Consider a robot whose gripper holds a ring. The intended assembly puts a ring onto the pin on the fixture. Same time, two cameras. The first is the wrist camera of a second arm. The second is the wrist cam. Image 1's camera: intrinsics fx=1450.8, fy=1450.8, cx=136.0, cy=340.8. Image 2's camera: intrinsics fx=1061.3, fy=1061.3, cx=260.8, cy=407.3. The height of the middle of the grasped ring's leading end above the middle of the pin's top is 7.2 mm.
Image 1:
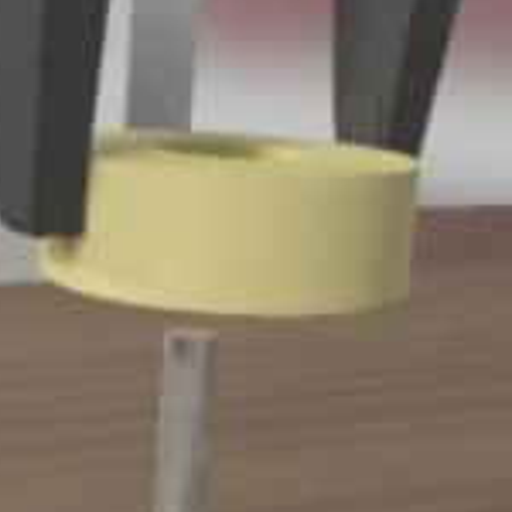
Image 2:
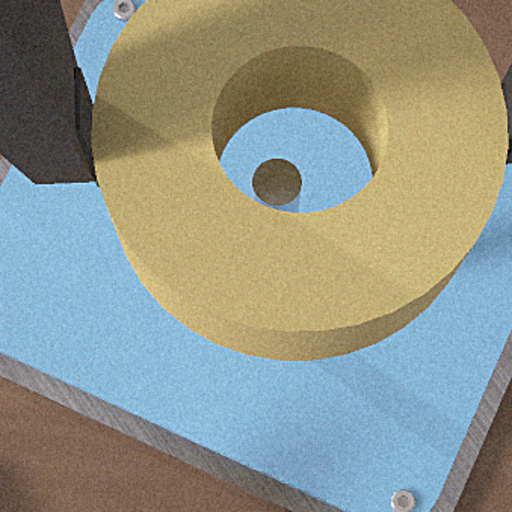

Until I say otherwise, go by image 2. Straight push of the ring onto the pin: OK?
Yes. It's lined up and straight, so guide it straight on.
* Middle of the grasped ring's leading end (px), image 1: (221, 276)
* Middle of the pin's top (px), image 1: (191, 333)
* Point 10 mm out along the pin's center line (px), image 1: (196, 250)
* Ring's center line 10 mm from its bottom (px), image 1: (227, 191)
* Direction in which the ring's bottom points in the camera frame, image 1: [-0.06, 0.97, 0.23]
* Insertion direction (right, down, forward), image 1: [-0.05, 0.97, 0.23]
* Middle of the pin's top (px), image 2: (277, 181)
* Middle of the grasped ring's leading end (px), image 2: (294, 181)
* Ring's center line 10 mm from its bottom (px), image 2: (298, 146)
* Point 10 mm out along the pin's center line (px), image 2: (278, 149)
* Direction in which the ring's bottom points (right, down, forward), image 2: [-0.01, 0.16, 0.99]
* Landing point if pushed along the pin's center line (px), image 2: (292, 203)
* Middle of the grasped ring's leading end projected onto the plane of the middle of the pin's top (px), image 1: (217, 337)
